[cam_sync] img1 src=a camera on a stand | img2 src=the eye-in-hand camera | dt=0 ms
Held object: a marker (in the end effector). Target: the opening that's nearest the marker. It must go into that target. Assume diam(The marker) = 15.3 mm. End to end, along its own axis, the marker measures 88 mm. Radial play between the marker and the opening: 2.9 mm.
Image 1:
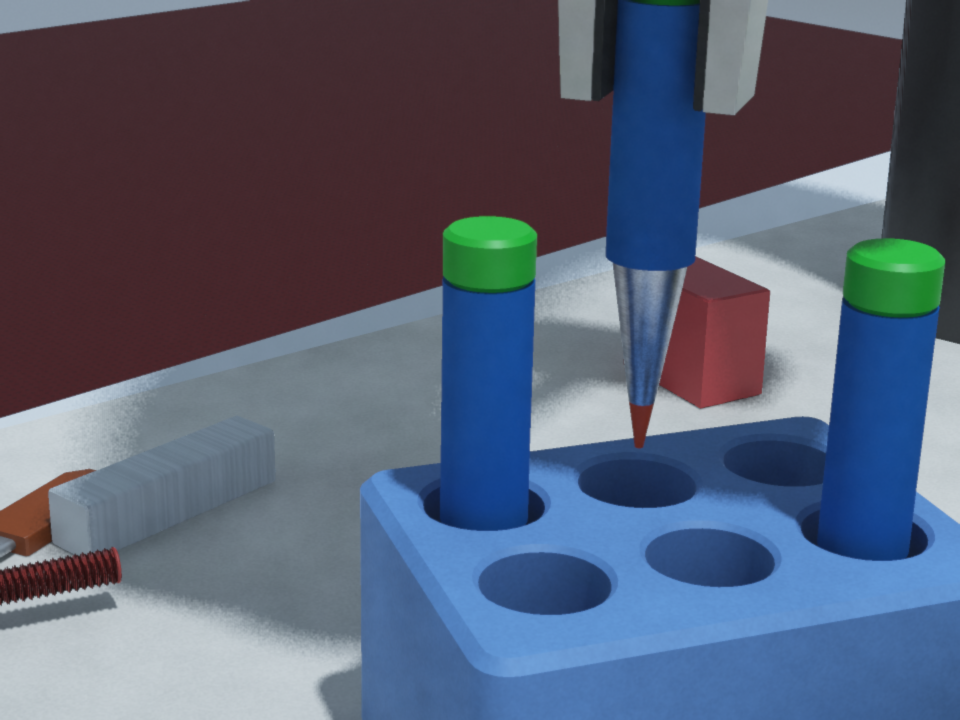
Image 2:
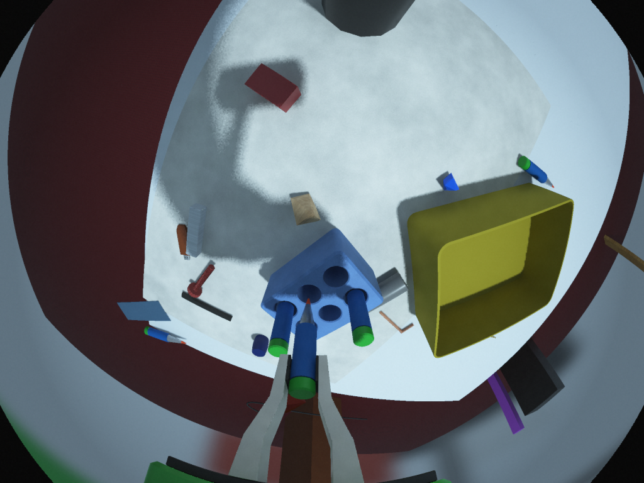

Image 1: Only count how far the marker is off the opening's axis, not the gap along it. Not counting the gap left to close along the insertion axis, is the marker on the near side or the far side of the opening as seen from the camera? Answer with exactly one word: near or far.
far
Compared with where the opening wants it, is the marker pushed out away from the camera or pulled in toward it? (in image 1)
Pushed out
